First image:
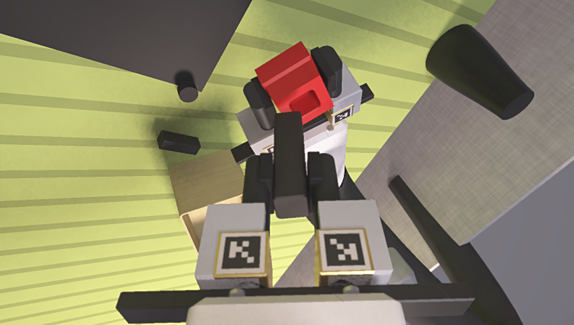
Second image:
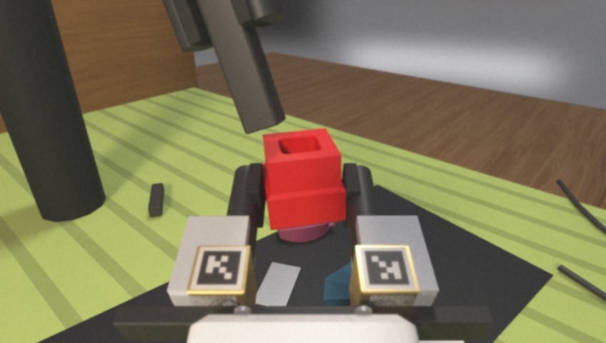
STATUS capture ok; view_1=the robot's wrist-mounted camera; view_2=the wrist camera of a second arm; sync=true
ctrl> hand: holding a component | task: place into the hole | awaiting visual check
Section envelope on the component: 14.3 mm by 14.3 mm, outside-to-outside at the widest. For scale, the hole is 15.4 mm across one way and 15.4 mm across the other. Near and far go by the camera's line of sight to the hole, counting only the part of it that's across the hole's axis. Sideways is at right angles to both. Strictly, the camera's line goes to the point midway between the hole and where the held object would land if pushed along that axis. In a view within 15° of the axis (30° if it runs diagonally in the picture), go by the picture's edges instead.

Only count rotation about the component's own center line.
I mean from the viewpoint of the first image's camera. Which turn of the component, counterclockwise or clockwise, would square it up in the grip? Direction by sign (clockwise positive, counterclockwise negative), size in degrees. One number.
5.4
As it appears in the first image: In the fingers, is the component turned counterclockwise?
Yes
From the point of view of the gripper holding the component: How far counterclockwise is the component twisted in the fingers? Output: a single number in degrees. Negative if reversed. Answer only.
5.4
